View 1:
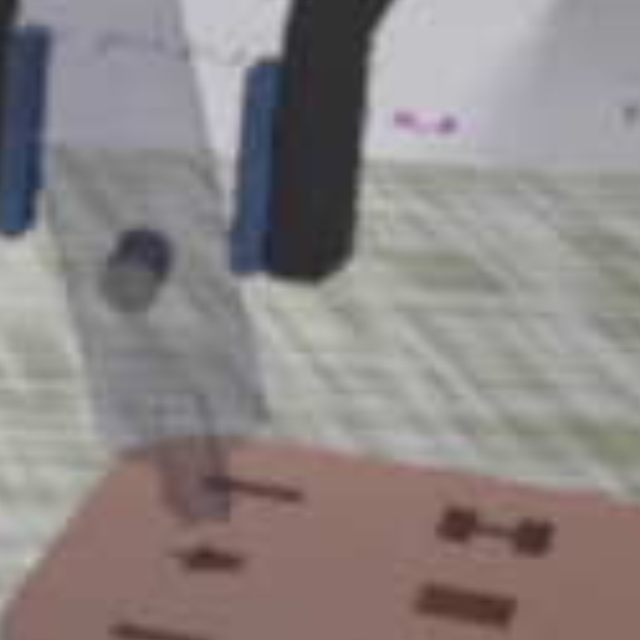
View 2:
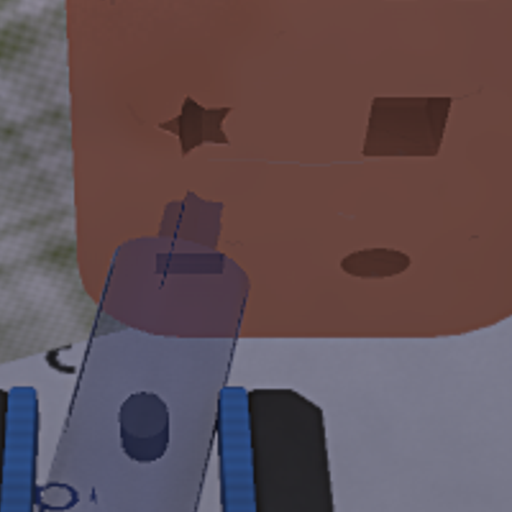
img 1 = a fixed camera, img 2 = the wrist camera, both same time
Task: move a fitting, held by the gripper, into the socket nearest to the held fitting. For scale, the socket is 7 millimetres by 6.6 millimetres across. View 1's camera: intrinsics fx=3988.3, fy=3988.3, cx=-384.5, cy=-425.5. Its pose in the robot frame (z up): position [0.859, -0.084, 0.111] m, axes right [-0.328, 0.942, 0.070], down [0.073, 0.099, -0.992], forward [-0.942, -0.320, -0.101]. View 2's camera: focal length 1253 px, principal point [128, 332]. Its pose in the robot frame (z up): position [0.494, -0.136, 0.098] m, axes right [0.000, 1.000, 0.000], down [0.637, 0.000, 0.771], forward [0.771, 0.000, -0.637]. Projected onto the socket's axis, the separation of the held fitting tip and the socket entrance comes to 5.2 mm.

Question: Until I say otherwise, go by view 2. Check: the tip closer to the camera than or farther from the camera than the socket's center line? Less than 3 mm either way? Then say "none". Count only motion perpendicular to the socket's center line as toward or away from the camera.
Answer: farther
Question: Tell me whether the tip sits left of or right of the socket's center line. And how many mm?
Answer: left, 0.3 mm
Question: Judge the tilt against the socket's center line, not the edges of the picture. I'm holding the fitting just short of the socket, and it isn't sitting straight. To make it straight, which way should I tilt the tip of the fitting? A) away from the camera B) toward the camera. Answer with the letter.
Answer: A
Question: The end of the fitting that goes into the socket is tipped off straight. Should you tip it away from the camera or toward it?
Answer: away
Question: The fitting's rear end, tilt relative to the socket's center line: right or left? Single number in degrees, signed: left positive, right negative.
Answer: 15
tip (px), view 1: [203, 511]
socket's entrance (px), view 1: [208, 559]
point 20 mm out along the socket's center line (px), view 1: [231, 298]
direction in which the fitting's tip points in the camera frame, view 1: [0.23, 0.95, 0.23]
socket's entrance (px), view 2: [197, 127]
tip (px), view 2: [197, 207]
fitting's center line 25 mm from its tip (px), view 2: [132, 457]
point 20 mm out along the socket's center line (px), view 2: [206, 292]
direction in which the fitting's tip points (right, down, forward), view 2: [0.24, -0.87, 0.43]
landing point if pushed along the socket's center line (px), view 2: [196, 168]
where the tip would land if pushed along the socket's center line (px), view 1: [197, 580]
